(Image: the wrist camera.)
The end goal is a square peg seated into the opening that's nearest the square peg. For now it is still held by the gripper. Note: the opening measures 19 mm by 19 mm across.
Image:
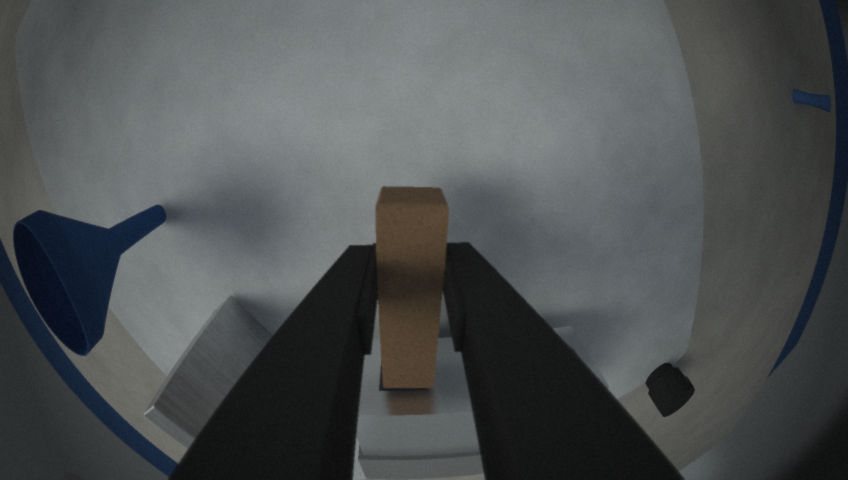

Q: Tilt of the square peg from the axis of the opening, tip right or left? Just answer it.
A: left

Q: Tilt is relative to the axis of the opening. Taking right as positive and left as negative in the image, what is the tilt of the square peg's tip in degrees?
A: -3°
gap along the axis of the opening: 2.9 mm

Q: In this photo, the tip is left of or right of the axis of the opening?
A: right
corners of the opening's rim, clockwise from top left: (381, 357), (425, 356), (427, 390), (378, 391)

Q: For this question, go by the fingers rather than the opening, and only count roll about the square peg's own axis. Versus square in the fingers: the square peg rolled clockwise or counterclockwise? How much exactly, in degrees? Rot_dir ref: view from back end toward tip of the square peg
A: 0°

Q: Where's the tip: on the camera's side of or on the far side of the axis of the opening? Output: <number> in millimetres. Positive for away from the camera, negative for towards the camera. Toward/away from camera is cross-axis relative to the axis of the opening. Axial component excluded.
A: -1.6

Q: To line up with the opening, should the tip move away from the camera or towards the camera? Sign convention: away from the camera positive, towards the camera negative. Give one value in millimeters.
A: 1.6
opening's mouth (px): (403, 373)

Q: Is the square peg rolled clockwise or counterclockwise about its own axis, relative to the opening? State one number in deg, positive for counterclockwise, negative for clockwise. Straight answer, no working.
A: 0
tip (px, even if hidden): (407, 371)
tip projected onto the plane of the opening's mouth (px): (408, 375)
